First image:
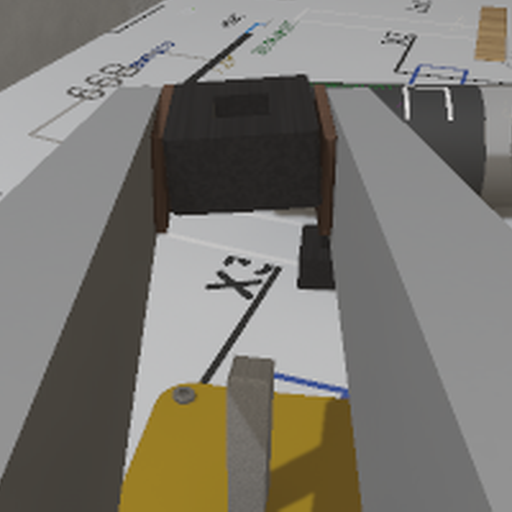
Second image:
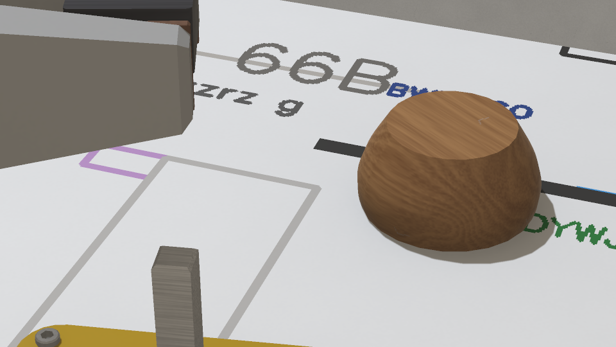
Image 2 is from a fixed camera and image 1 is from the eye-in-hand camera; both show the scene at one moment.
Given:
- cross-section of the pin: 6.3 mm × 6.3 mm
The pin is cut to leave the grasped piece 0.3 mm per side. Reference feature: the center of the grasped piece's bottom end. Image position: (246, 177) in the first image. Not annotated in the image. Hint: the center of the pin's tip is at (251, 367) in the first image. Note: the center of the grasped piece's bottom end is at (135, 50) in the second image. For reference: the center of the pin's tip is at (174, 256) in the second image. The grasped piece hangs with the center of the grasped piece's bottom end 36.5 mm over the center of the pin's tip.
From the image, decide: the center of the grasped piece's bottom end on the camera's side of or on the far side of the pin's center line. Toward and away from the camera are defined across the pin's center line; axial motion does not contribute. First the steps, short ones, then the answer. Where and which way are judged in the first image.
The first image: bottom at (246, 177), pin at (251, 367)
The second image: bottom at (135, 50), pin at (174, 256)
Let g be the gap along the axis, d the offset away from the first image's camera, and s the offset to the right in the first image
s ≈ -0.9 mm
In the first image it looks 24.1 mm out along the axis: 0.73 g + 0.68 d = 24.1
In the second image it looks -3.7 mm across the axis (right is positive): 1.0 d - 0.09 s = -3.7
Solving: g = 36.5 mm, d = -3.8 mm
So: camera's side
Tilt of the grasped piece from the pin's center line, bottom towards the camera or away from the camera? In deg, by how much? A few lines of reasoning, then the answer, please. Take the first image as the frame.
If it were straight, the grasped piece would be seen about 61° from end-on
It's seen about 61° from end-on
Its top leans 61 - 61 = 0°
So: 0°
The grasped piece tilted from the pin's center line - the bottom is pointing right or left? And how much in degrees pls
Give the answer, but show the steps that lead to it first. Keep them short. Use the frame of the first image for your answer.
Bottom at (246, 177)
10 mm back along its center line: (240, 106)
If it were straight, that would be at (247, 106)
The difference has a component of 6.6 px left
At about 8.22 px/mm, that's 6.6 / 8.22 = 0.8 mm
Its top leans asin(0.8 / 10) = 5° that way, so its bottom points right
So: right, 5°
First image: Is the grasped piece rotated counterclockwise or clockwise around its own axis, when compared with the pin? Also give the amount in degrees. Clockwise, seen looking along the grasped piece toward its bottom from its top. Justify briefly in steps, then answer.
Across its bottom, its midline runs from (177, 181) to (316, 172)
Matched to the pin, that would run from (179, 176) to (316, 178)
So it's rolled about 10° counterclockwise
So: counterclockwise, 10°
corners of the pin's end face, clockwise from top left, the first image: (237, 355), (270, 358), (265, 379), (231, 376)
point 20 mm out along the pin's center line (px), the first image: (252, 265)
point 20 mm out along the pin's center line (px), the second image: (168, 149)
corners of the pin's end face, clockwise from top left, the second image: (162, 245), (193, 248), (187, 267), (155, 264)
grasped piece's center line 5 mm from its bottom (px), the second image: (134, 18)
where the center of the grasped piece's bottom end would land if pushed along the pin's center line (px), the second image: (150, 253)
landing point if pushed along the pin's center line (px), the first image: (244, 384)
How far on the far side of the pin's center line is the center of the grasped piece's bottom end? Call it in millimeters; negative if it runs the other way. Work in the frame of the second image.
+1.3
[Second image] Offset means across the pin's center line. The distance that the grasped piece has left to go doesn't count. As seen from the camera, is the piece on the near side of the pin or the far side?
far
